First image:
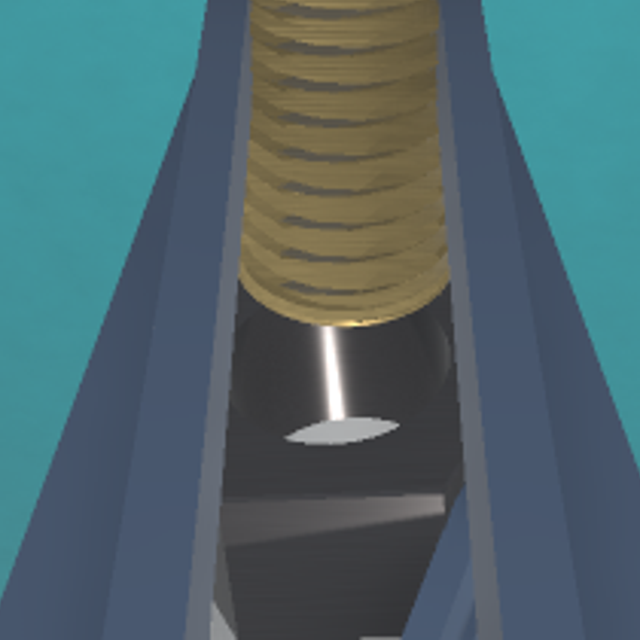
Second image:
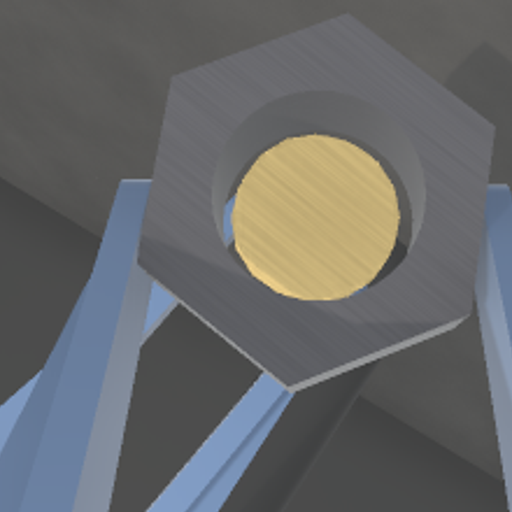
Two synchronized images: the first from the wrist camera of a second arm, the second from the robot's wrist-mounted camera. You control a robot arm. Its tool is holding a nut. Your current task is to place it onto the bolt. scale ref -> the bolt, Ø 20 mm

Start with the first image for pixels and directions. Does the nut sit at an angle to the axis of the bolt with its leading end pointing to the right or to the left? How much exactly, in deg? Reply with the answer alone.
left, 5 deg
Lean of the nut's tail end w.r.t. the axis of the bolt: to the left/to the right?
right
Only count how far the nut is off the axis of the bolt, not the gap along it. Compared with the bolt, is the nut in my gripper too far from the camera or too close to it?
It's too close to the camera.
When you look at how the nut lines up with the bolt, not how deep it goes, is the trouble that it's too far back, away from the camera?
No
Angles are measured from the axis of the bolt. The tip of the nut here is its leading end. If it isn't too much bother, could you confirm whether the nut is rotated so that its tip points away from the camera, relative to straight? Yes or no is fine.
No
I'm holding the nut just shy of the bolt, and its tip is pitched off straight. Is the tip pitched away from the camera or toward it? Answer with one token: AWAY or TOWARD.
TOWARD
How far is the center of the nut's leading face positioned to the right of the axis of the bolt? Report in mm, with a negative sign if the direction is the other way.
-0.8
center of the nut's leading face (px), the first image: (335, 359)
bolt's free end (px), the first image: (344, 263)
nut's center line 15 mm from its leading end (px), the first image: (348, 481)
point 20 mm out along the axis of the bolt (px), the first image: (343, 443)
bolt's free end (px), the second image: (316, 217)
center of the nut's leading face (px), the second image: (318, 222)
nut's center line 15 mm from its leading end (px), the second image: (319, 197)
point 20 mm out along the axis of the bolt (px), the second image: (320, 205)
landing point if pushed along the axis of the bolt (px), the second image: (316, 226)
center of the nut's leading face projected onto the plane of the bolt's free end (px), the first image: (335, 269)
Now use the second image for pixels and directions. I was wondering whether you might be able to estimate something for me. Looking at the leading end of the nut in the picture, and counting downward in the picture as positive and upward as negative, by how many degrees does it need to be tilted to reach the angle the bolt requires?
-6°
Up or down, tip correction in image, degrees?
Up 6°
